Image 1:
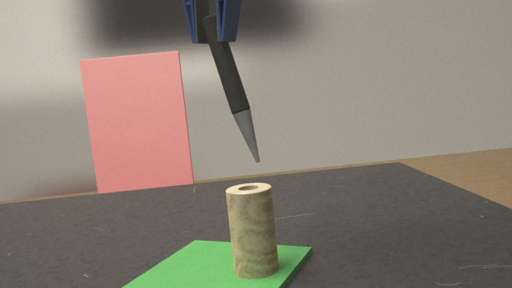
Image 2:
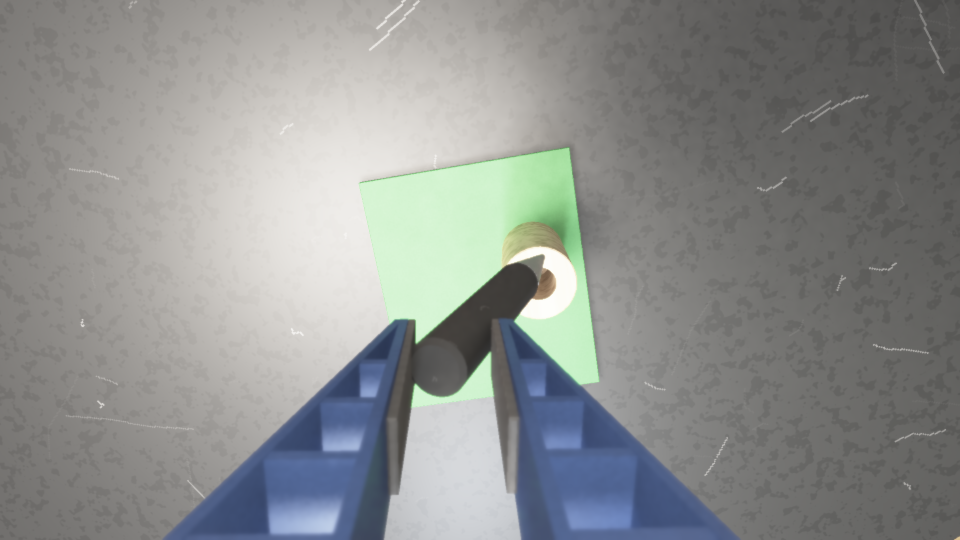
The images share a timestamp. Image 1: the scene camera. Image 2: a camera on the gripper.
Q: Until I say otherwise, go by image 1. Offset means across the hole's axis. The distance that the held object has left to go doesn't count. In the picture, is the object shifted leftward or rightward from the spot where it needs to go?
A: It's shifted rightward.
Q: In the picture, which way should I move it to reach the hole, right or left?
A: left
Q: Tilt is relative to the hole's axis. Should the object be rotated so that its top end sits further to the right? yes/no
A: yes
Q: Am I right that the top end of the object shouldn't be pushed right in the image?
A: No
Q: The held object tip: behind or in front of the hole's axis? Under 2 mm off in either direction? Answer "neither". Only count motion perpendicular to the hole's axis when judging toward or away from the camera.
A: behind
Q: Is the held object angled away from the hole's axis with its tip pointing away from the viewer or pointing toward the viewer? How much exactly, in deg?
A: 9° toward
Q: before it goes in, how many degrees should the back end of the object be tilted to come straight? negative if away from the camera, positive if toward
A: +9°
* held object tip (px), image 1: [258, 162]
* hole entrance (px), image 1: [248, 187]
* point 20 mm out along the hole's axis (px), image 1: [244, 152]
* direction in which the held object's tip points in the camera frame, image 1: [0.32, 0.95, -0.04]
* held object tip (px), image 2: [542, 256]
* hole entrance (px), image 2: [539, 283]
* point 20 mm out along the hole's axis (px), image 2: [543, 302]
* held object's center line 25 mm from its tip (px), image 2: [522, 277]
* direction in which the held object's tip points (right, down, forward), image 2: [0.31, -0.24, 0.92]
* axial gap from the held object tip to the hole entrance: 12.1 mm
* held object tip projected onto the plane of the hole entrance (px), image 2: [539, 248]
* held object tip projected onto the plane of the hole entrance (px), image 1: [260, 182]
